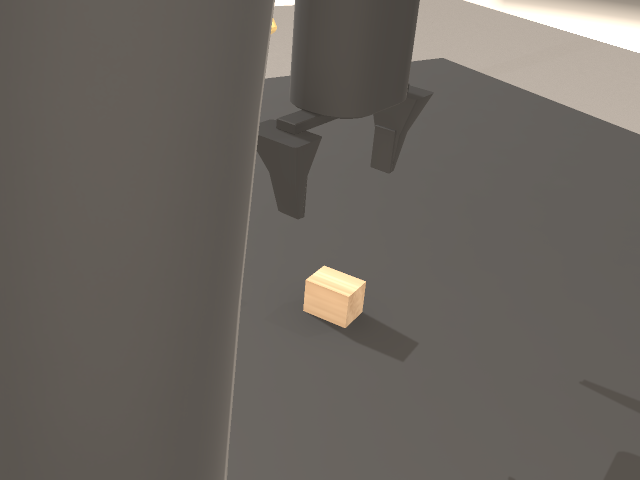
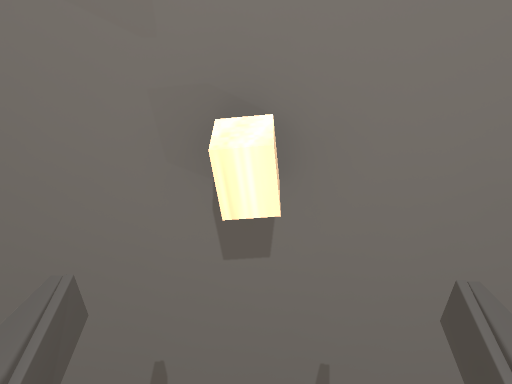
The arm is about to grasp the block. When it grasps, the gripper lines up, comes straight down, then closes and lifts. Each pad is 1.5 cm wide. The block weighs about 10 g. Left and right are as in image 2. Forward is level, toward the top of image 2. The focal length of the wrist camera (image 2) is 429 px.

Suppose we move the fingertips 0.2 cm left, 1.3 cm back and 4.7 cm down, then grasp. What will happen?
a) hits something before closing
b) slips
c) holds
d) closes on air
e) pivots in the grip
d
